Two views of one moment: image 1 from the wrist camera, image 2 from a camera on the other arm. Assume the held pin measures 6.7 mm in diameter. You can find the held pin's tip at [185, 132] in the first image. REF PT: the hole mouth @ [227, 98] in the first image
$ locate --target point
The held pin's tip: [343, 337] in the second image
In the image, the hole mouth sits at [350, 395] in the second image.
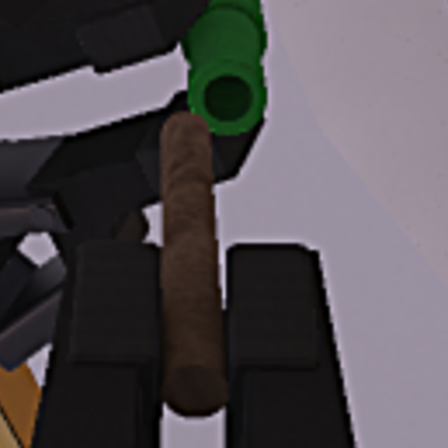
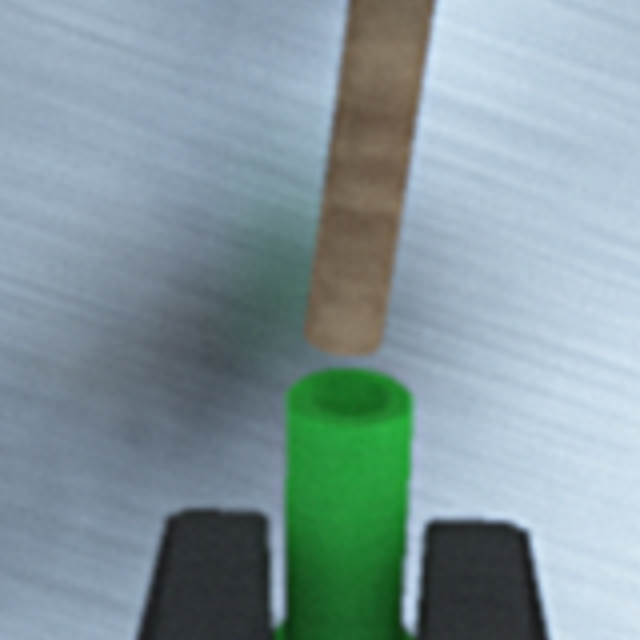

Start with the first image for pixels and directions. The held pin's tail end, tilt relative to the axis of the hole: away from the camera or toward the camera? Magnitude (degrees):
Away, 6 deg
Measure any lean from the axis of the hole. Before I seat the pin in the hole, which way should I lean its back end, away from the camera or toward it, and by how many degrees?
Toward the camera, by 6 degrees.
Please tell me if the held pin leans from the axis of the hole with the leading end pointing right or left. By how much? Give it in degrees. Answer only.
Left, 1 deg
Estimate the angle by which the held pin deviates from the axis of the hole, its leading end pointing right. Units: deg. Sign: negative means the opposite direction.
-1
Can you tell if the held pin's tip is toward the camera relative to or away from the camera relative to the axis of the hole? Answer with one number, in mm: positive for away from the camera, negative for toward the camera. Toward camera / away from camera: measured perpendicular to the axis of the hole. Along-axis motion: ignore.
1.7
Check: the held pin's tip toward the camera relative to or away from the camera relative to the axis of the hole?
Away
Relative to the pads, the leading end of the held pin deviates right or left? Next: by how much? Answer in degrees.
Left, 2 deg
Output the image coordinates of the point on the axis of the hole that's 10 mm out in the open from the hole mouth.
[229, 123]
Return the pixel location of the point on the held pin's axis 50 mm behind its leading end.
[194, 362]
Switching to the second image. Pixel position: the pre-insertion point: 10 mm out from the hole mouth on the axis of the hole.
[353, 296]
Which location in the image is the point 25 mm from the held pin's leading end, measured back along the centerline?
[385, 50]
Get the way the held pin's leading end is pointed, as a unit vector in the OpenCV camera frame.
[-0.11, 0.90, 0.43]
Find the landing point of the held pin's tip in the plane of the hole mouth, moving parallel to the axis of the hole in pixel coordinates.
[340, 430]
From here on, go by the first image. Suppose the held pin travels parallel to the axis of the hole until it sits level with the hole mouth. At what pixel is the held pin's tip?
[186, 110]
